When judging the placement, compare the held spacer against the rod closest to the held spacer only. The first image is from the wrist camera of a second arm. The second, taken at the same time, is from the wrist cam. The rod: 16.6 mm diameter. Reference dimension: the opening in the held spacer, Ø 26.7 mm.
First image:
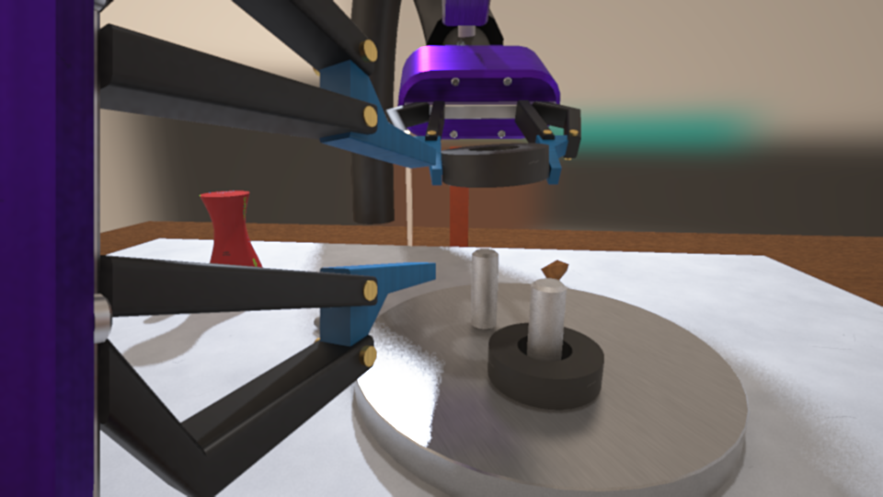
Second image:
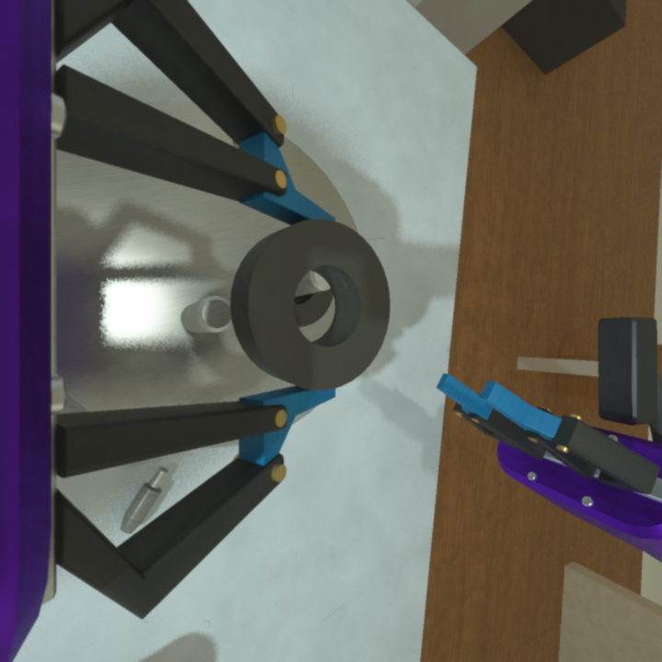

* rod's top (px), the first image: (485, 251)
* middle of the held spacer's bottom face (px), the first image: (494, 178)
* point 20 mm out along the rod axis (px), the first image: (486, 219)
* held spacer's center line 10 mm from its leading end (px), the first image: (494, 159)
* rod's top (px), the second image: (217, 313)
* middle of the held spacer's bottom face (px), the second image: (305, 306)
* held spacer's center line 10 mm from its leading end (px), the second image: (320, 306)
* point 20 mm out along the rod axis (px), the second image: (229, 311)
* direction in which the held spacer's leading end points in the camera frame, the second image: [-0.58, -0.06, 0.81]
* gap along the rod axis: 46.1 mm
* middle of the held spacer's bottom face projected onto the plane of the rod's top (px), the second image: (260, 313)
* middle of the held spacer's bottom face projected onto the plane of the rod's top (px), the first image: (492, 261)
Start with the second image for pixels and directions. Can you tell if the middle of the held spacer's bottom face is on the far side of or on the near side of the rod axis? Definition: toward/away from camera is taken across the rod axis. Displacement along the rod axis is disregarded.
far side
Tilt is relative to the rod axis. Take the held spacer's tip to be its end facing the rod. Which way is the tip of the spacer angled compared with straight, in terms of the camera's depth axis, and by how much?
Toward the camera, 2°
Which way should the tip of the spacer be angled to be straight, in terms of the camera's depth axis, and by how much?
Away from the camera, 2°
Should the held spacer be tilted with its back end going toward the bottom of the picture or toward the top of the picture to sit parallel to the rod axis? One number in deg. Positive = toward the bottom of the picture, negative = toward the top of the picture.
-4
